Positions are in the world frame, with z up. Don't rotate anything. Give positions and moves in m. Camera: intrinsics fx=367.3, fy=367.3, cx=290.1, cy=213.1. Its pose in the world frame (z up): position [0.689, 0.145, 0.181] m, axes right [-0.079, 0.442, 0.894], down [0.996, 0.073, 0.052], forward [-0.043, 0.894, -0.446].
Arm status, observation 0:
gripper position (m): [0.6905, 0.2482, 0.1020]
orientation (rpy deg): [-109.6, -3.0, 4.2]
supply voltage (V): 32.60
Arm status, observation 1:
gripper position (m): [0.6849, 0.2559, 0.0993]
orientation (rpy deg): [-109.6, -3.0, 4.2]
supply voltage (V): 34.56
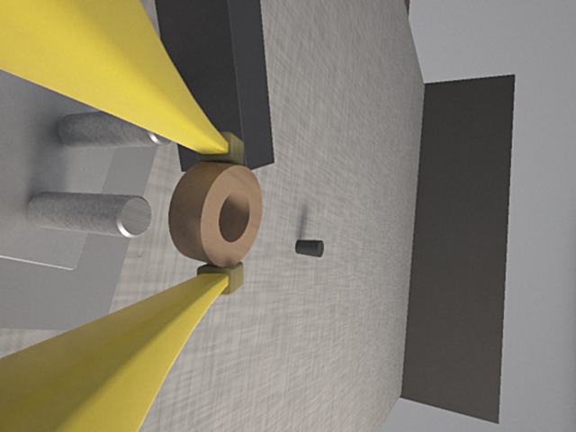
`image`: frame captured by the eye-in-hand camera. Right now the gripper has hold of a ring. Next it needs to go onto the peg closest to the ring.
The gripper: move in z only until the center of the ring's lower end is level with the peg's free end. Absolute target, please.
[0.6849, 0.2559, 0.0699]
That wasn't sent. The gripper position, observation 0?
[0.6905, 0.2482, 0.1020]
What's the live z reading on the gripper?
0.0993 m
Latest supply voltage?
34.56 V
